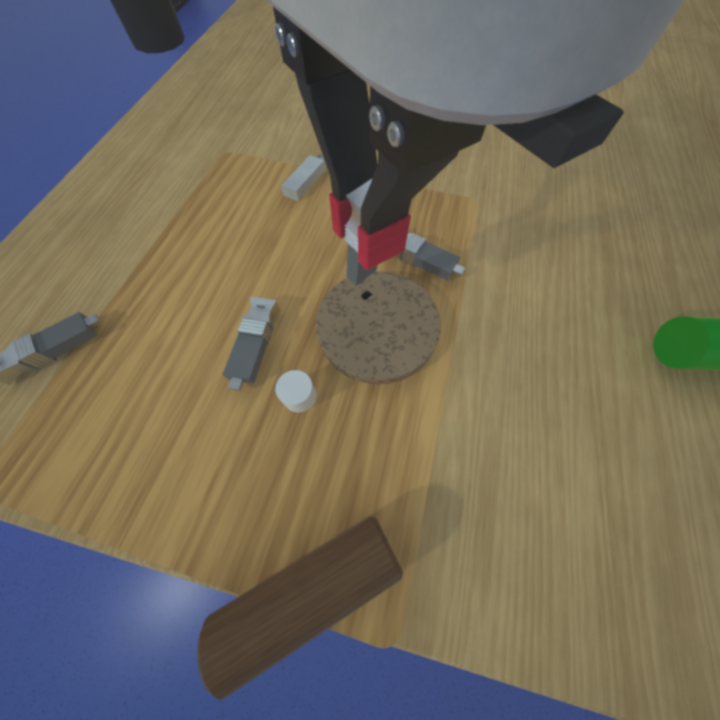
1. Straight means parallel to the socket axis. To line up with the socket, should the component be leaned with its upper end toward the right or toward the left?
Its upper end should be leaned toward the left.
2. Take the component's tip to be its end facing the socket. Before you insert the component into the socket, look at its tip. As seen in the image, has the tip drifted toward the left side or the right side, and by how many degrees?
The left side, 5 degrees
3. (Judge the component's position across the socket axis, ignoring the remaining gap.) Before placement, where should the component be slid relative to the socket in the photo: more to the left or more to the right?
It should be slid more to the right.
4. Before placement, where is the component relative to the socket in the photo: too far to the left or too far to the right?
It's too far to the left.
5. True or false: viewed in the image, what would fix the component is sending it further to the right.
True
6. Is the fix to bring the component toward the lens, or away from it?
Away from the lens, 3.3 mm.
